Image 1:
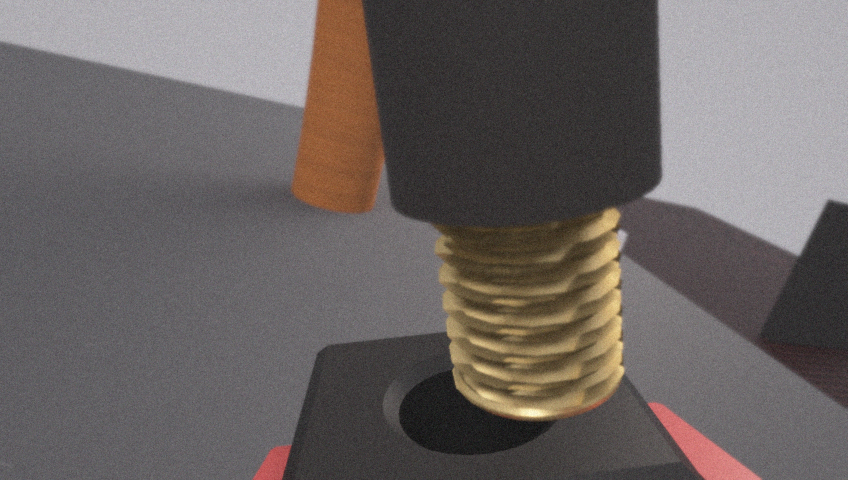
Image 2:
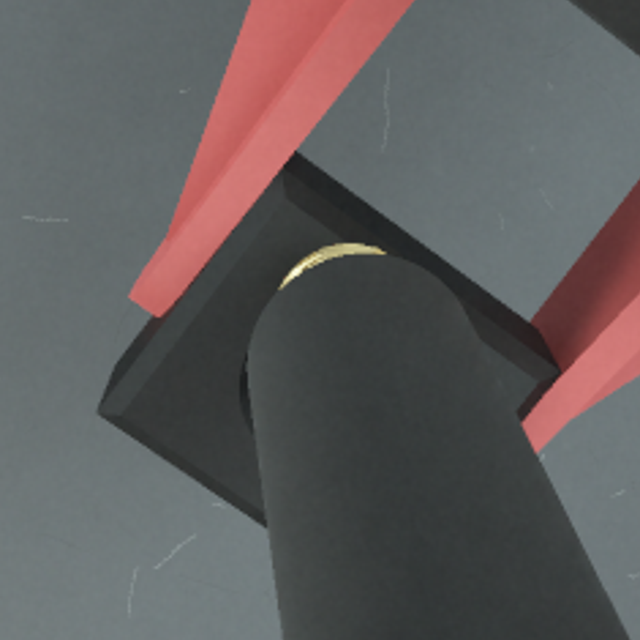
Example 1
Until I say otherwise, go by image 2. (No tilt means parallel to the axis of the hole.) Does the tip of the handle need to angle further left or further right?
Further right
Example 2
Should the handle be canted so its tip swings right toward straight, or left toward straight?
Right
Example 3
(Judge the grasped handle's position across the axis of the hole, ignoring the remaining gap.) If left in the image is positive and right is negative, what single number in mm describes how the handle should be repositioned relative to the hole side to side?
+2.3 mm
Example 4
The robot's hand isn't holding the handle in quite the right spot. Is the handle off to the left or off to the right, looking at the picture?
It's off to the right.
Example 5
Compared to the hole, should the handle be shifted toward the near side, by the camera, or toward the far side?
Toward the far side, 10.8 mm.
